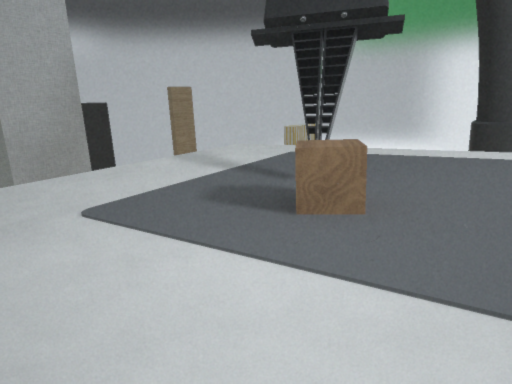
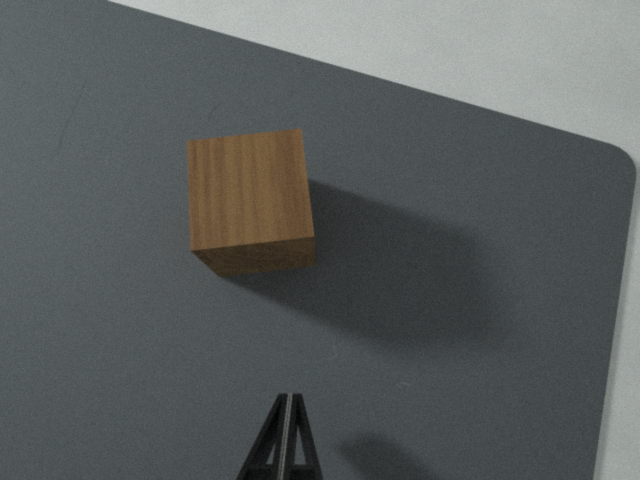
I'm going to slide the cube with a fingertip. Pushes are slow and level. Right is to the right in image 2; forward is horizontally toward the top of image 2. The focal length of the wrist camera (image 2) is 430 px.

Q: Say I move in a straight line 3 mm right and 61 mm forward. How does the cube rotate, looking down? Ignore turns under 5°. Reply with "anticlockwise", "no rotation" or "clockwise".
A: anticlockwise
